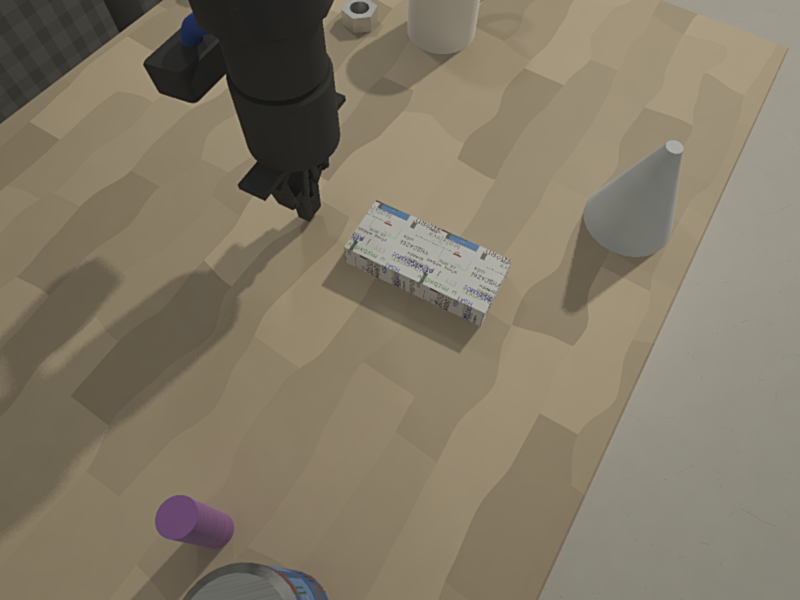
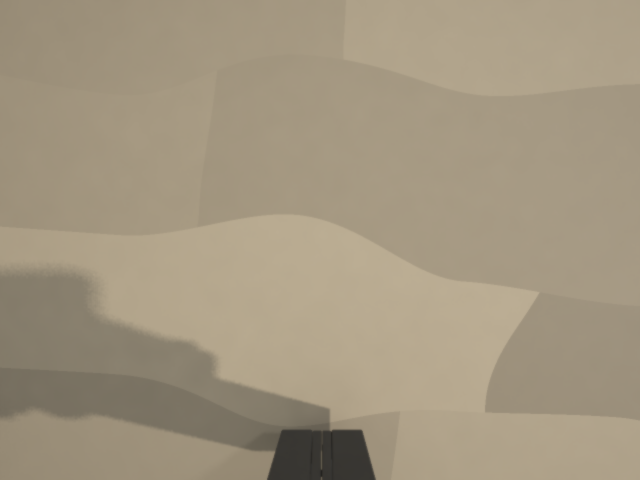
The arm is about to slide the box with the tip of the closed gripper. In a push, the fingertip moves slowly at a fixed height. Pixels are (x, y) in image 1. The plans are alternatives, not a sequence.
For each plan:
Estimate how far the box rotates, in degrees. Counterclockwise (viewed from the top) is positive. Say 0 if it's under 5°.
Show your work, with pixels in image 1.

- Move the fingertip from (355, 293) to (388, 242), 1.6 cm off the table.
Center of mass: (426, 261)
Looking along the push, its line passes 3.4 cm left of the center of mass.
Pushing on the left turns it clockwise.
Answer: -26

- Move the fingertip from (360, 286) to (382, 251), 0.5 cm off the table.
Center of mass: (426, 261)
Looking along the push, its line passes 3.7 cm left of the center of mass.
Pushing on the left turns it clockwise.
Answer: -23
